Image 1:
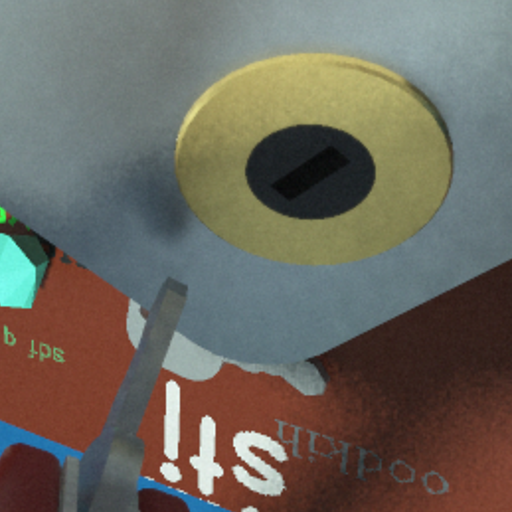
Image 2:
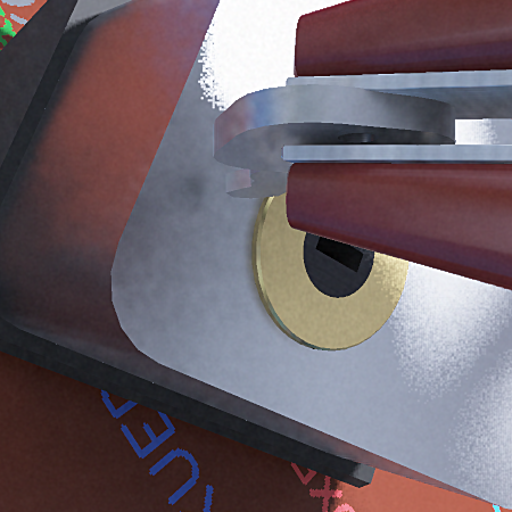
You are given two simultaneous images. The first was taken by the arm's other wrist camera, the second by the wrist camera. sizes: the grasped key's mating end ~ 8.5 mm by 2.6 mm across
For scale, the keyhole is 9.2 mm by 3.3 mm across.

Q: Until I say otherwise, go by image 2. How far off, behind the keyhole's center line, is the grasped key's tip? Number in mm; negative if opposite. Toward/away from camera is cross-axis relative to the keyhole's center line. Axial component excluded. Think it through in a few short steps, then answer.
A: Image 2: tip at (242, 188), keyhole at (339, 251)
Image 1: tip at (174, 284), keyhole at (309, 173)
Let g be the gap along the axis, d the offset away from image 2's camera, and s the offset downward in image 2
s ≈ -9.2 mm
In image 2 it looks -13.8 mm out along the axis: 0.64 g + 0.76 d + 0.04 s = -13.8
In image 1 it looks 14.1 mm out along the axis: 0.66 g - 0.69 d + 0.29 s = 14.1
Solving: g = 3.7 mm, d = -20.8 mm
=> -20.8

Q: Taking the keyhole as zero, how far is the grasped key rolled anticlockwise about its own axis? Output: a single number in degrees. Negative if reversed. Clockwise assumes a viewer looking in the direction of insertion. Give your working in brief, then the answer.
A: Across its tip, its midline runs from (242, 197) to (242, 179)
Matched to the keyhole, that would run from (239, 197) to (245, 180)
So it's rolled about 21° anticlockwise
=> 21

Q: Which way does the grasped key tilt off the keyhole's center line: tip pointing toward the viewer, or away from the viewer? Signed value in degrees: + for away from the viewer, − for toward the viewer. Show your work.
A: Tip at (242, 188)
30 mm back along its center line: (322, 141)
If it were straight, that would be at (392, 180)
The difference has a component of 60.0 px toward the viewer
At about 6.85 px/mm, that's 60.0 / 6.85 = 8.8 mm
Its back end leans asin(8.8 / 30) = 17° that way, so its tip points away from the viewer
=> 17

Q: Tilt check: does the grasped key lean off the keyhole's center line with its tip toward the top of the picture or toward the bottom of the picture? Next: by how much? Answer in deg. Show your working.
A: Tip at (242, 188)
30 mm back along its center line: (322, 141)
If it were straight, that would be at (392, 180)
The difference has a component of 37.4 px toward the top of the picture
At about 9.09 px/mm, that's 37.4 / 9.09 = 4.1 mm
Its back end leans asin(4.1 / 30) = 8° that way, so its tip points toward the bottom of the picture
=> 8 deg down

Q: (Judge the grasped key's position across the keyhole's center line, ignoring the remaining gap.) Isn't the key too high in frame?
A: Yes

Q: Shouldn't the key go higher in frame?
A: No
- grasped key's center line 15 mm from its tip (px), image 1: (133, 392)
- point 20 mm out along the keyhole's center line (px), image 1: (308, 308)
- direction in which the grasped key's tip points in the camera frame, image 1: [0.37, -0.77, 0.52]
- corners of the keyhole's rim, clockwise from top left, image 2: (322, 229), (363, 253), (356, 272), (315, 248)
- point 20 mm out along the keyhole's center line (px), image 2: (433, 254)
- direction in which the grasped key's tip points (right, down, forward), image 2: [-0.35, 0.12, 0.93]
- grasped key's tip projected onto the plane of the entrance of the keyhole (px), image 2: (227, 189)
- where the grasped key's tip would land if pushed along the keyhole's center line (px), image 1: (178, 263)

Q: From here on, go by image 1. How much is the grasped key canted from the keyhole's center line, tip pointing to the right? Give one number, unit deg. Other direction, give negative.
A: 12

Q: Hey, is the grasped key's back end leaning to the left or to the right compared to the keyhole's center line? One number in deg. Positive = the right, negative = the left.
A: -12
